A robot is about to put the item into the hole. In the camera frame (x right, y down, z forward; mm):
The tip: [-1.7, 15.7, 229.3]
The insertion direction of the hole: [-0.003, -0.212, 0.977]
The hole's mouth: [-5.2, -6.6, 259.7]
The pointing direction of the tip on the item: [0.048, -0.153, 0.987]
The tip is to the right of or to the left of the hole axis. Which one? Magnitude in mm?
Right, 3.5 mm
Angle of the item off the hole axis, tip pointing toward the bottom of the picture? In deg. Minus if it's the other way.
3
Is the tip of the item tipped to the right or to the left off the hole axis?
Right
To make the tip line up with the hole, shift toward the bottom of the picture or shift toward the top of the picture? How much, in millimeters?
Up, 15.3 mm
